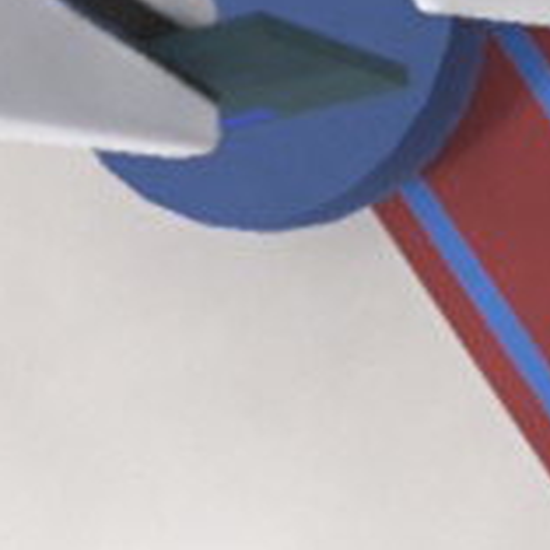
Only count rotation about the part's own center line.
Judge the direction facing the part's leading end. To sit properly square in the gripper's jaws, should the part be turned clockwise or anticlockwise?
Anticlockwise
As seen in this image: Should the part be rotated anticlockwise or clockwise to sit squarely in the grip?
Clockwise
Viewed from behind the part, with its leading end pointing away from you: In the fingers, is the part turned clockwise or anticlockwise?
Anticlockwise
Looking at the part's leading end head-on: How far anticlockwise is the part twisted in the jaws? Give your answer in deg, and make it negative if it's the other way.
-4
